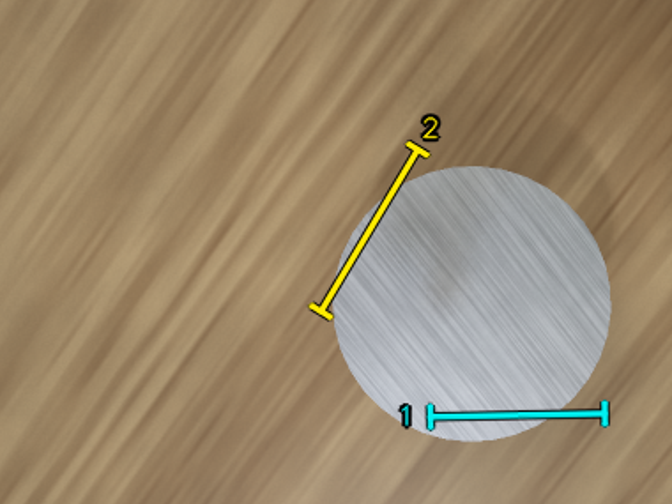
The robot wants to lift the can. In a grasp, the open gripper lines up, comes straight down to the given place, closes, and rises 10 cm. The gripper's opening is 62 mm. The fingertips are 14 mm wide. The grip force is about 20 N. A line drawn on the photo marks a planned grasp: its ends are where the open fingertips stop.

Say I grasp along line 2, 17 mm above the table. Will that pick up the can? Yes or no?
No
